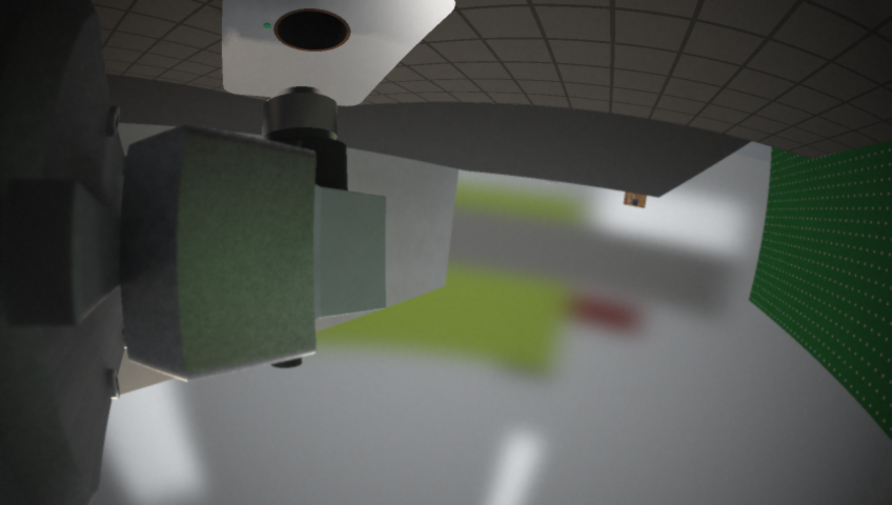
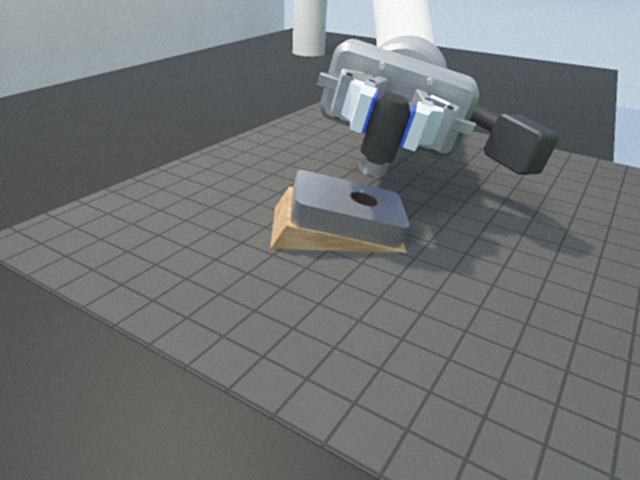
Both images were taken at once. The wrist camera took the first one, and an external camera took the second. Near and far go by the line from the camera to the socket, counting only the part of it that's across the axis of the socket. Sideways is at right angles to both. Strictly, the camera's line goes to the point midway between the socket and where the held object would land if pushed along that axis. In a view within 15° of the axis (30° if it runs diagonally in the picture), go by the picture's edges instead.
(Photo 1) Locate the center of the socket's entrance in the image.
[311, 31]
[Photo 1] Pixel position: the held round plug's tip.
[300, 96]
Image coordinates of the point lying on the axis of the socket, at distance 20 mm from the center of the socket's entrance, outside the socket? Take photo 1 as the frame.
[301, 96]
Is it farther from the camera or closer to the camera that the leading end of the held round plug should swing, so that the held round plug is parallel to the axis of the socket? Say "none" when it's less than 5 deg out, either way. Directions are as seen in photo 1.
none
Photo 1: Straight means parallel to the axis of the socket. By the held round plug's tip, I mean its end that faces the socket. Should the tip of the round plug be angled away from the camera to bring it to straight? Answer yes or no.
yes
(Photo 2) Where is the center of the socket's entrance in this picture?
[363, 199]
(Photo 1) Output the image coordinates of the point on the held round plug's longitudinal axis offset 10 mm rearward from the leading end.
[299, 134]
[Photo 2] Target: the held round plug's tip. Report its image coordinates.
[371, 172]
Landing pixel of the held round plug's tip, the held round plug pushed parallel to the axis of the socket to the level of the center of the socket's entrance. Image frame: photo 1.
[310, 33]
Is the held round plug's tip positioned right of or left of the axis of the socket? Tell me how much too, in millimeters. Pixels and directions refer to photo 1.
Left, 0.4 mm
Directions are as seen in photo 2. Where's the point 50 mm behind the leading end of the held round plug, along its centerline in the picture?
[395, 101]
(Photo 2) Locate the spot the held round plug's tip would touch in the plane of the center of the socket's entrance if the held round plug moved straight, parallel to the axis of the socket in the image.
[362, 198]
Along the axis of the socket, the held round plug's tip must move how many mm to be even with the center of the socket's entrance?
19.6 mm
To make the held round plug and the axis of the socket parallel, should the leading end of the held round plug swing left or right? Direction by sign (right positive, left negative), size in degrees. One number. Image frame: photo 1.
5
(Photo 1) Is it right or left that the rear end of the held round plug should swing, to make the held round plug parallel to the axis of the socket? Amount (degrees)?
Left, 5 deg
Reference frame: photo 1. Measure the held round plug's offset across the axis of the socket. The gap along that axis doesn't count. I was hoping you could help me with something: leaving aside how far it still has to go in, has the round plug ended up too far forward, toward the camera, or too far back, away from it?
back
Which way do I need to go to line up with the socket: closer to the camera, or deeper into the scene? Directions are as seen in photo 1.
Closer to the camera.
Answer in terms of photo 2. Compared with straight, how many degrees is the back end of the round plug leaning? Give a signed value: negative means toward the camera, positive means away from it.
-5°
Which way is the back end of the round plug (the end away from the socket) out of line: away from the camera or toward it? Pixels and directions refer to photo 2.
Toward it
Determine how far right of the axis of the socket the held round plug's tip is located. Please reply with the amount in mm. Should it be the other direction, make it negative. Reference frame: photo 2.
-1.0
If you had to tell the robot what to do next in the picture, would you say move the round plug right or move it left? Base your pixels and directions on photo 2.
I'd say move it right.
